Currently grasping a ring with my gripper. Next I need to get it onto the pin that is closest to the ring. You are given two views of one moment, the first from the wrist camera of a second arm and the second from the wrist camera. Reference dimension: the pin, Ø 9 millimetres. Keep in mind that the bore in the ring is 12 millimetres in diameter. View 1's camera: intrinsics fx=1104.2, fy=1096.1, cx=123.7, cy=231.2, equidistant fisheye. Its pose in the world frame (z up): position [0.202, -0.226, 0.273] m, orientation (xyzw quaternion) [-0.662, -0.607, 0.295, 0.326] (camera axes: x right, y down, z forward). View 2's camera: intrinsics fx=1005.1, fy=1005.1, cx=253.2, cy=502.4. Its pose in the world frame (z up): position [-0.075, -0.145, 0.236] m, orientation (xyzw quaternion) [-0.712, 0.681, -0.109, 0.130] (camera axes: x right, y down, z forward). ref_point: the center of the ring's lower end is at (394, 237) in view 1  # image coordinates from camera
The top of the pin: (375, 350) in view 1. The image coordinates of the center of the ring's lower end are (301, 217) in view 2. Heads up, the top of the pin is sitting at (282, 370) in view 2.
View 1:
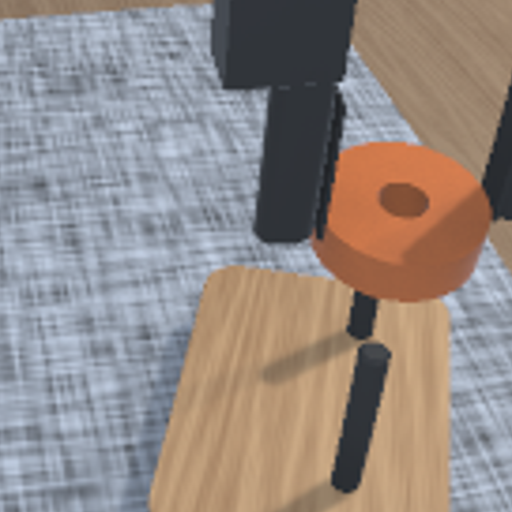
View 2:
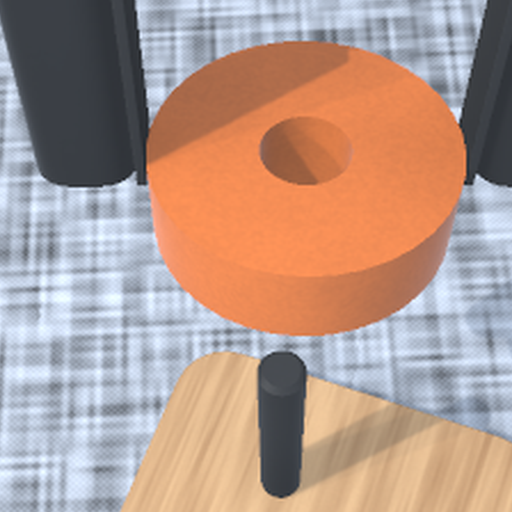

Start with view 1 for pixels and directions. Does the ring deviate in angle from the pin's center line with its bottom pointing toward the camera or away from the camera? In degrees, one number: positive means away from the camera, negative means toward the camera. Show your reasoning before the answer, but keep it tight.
If it were straight, the ring would be seen about 53° from end-on
It's seen about 46° from end-on
Its upper end leans 53 - 46 = 7° toward the camera, so its bottom points away from the camera
Answer: 7

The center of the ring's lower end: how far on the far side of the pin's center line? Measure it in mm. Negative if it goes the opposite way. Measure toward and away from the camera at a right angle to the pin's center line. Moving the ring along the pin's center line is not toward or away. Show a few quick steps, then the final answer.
View 1: bottom at (394, 237), pin at (375, 350)
View 2: bottom at (301, 217), pin at (282, 370)
Let g be the gap along the axis, d the offset away from view 1's camera, and s the offset to the right in view 1
s ≈ -0.9 mm
In view 1 it looks 27.0 mm out along the axis: 0.74 g + 0.68 d = 27.0
In view 2 it looks 21.1 mm out along the axis: 0.45 g - 0.81 d + 0.37 s = 21.1
Solving: g = 40.3 mm, d = -4.1 mm
Answer: -4.1

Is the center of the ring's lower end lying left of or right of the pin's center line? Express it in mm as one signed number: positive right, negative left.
-0.9
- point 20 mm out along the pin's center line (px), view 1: (387, 292)
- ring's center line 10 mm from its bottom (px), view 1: (402, 206)
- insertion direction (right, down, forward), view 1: [0.00, 0.79, 0.61]
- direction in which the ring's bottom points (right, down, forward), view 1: [0.00, 0.70, 0.71]
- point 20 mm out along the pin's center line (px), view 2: (282, 312)
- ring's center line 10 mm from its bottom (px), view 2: (305, 162)
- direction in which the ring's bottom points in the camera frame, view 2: [0.00, 0.45, 0.89]
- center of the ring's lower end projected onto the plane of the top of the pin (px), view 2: (296, 354)
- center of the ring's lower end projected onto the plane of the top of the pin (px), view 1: (369, 359)
